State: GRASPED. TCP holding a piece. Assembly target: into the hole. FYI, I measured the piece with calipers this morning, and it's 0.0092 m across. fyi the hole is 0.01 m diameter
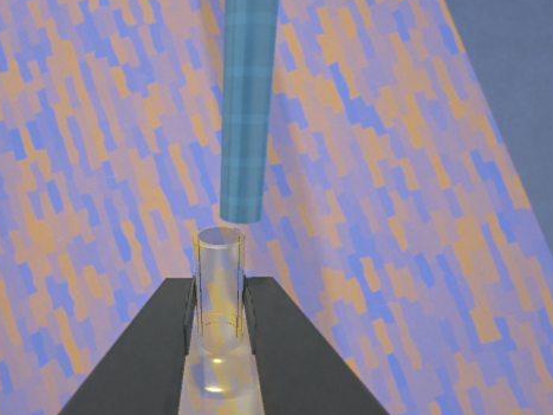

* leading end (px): (240, 216)
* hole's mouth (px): (218, 235)
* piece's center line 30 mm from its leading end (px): (248, 60)
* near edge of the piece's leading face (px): (241, 224)
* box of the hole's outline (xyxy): [198, 226, 239, 244]
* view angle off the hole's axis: 65°
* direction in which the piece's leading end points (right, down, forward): [-0.01, 0.92, 0.40]
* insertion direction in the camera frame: [0.02, 0.91, 0.42]
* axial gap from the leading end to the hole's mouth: 6.8 mm
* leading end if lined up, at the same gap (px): (218, 208)
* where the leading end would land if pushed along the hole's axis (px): (239, 244)
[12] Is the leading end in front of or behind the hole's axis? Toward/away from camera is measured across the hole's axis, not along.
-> in front
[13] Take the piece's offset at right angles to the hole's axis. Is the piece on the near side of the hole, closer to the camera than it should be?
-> Yes
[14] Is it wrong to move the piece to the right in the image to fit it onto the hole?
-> Yes
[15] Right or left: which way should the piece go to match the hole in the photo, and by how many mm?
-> Left, 4.9 mm
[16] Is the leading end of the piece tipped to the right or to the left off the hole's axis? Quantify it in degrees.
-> left, 2°
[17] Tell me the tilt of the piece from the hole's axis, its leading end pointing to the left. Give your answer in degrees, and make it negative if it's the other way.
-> +2
